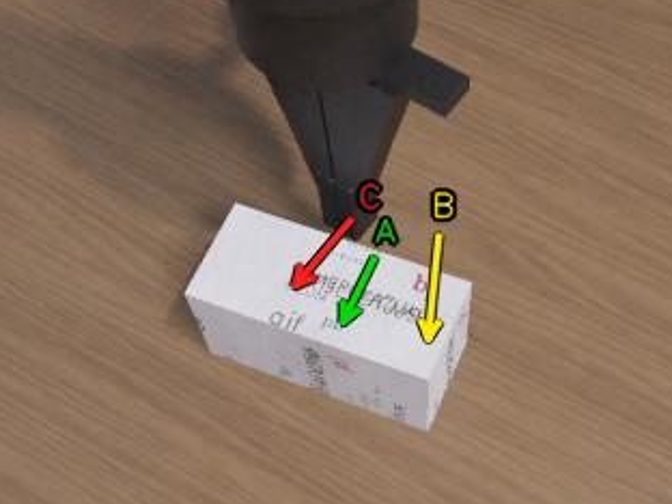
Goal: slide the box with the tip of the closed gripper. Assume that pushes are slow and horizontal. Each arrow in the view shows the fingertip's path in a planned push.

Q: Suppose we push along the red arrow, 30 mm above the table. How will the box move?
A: It slides, and turns counterclockwise by about 25° (seen from above).
